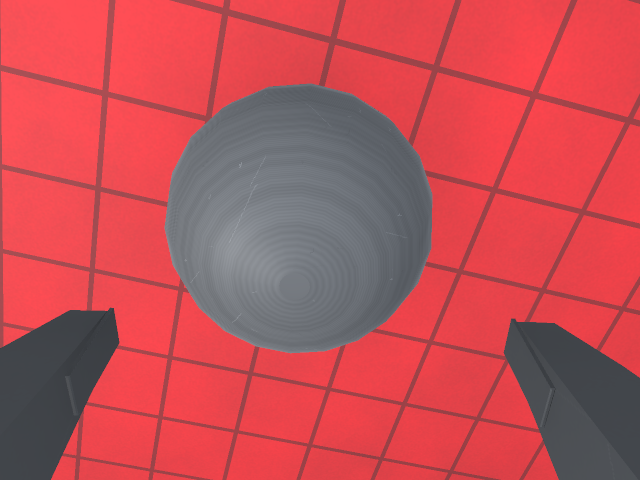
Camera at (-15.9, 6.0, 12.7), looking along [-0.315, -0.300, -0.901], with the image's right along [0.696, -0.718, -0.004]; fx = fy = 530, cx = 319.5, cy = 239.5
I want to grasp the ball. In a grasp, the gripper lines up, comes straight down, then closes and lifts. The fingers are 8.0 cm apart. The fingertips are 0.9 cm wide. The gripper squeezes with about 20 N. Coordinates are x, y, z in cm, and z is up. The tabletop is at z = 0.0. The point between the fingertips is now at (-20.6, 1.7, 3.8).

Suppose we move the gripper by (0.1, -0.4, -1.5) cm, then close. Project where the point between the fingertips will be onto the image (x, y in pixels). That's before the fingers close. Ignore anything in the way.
(328, 301)

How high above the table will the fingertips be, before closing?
2.3 cm

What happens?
A finger catches its edge, and pushes it aside.

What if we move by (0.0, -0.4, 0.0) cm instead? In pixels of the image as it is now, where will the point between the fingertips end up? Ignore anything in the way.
(326, 341)

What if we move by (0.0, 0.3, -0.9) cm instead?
(305, 298)

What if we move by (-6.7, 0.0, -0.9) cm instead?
(134, 464)

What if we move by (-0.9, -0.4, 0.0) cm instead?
(297, 368)

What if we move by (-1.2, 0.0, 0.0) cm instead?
(272, 364)

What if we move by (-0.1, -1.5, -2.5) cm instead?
(354, 310)
